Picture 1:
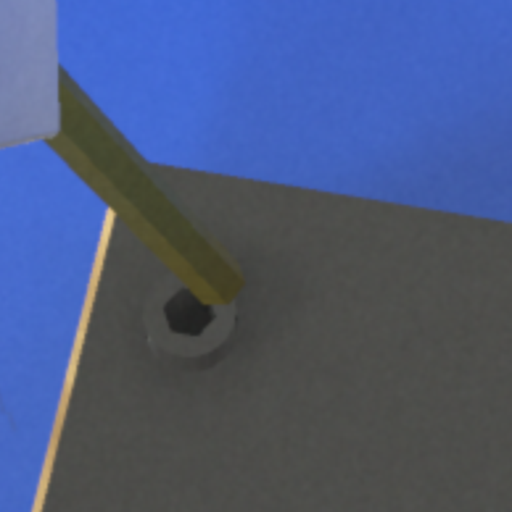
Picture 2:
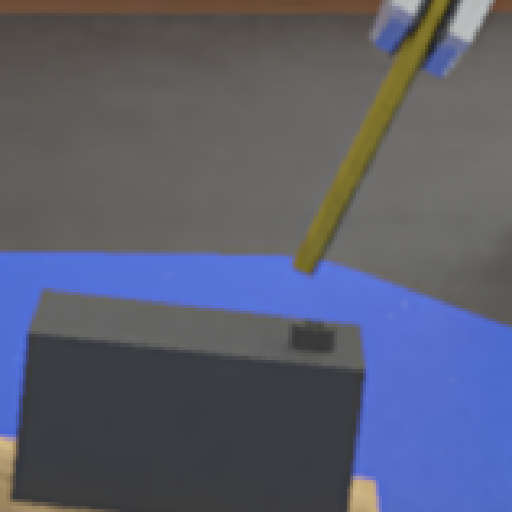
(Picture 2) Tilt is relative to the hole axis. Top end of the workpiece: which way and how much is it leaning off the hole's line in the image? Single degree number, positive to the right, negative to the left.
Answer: 20°
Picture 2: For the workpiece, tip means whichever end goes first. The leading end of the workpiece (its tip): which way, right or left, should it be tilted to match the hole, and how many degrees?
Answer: Right, 20°
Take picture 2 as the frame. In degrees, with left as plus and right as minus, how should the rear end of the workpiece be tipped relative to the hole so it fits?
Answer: +20°
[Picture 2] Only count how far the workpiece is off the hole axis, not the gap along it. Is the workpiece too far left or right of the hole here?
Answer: left
